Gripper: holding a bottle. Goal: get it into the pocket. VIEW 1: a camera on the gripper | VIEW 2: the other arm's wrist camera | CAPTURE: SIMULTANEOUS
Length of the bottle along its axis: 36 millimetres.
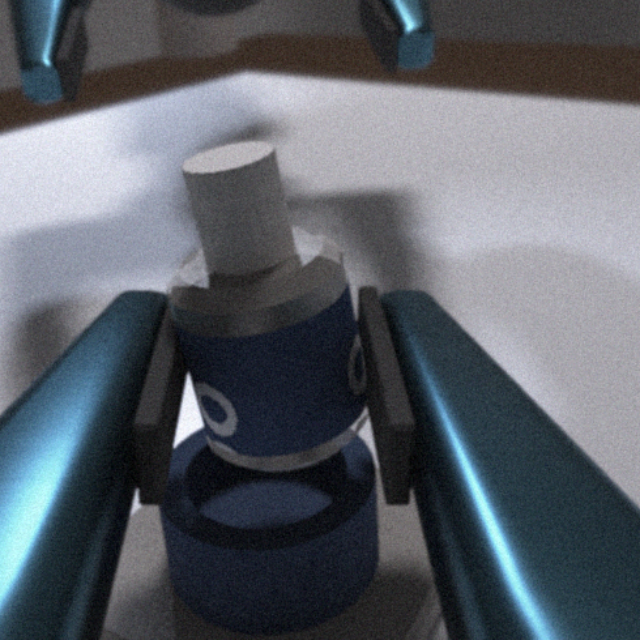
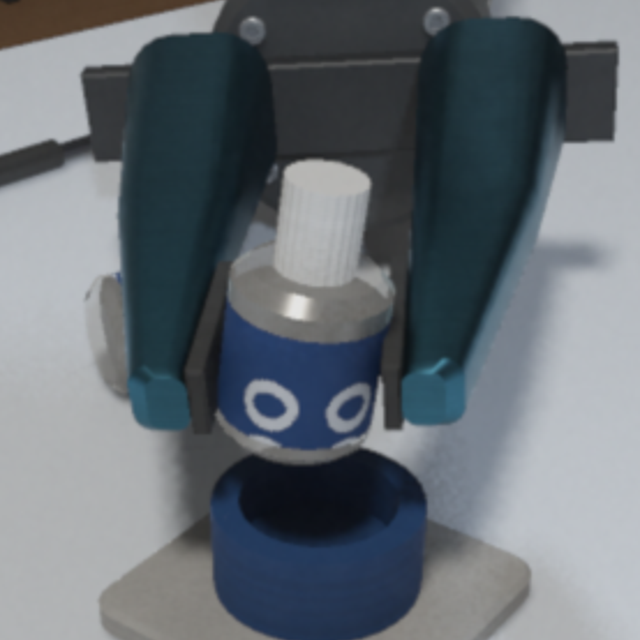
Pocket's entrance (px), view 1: (265, 470)
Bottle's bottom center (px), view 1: (290, 427)
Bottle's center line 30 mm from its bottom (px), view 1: (240, 208)
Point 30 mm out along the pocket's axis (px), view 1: (243, 268)
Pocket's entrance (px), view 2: (318, 499)
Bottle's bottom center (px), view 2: (291, 428)
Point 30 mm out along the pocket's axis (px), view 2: (322, 302)
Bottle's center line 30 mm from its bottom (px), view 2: (320, 225)
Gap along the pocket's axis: 9 mm
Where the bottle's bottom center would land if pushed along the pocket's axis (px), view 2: (291, 483)
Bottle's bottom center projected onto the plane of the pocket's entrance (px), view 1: (296, 484)
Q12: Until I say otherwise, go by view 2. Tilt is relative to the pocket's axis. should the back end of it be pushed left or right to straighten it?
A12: left
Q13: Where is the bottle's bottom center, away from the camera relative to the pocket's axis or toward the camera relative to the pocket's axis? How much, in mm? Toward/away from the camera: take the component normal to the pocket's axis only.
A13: Away, 4 mm
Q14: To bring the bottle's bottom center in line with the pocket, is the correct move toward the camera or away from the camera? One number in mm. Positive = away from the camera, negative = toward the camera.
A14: -4
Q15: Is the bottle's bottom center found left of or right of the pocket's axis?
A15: Left
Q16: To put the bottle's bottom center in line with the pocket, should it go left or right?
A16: Right
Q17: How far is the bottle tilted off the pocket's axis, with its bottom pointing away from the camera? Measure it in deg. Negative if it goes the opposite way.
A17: 0.4
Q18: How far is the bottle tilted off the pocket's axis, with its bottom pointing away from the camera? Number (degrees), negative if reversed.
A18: 0.4
